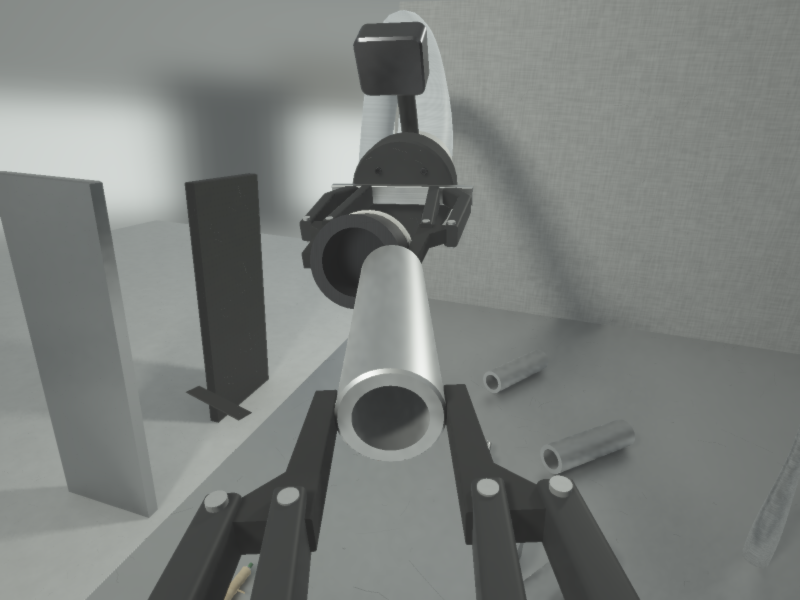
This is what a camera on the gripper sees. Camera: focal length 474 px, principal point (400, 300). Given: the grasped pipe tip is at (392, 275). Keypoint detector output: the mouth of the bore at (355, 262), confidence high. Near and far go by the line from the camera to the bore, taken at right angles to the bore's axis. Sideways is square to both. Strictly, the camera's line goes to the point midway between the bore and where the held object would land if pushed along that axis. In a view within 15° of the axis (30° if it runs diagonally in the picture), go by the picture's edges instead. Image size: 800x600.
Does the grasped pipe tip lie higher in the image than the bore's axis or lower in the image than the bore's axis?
Lower
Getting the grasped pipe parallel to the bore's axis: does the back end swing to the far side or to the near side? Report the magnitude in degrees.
6° to the far side
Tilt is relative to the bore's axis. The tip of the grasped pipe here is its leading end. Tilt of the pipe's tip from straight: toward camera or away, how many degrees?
Away, 6°
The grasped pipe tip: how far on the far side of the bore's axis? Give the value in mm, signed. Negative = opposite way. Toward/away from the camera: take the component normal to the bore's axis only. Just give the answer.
-16.4
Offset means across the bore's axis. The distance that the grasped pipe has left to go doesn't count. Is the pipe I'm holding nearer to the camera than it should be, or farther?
It's nearer than it should be.
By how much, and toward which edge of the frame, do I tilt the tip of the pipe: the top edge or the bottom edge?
16° toward the bottom edge
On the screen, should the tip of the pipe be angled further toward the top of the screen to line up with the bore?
No
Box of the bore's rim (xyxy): [322, 227, 388, 296]
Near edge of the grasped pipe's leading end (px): (419, 260)
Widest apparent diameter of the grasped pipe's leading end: 62 px
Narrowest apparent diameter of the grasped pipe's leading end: 58 px
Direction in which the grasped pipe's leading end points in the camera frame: [-0.01, -0.39, 0.92]
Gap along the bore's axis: 5.8 mm
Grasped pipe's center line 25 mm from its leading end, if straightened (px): (379, 283)
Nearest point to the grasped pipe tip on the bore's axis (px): (351, 264)
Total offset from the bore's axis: 21.7 mm
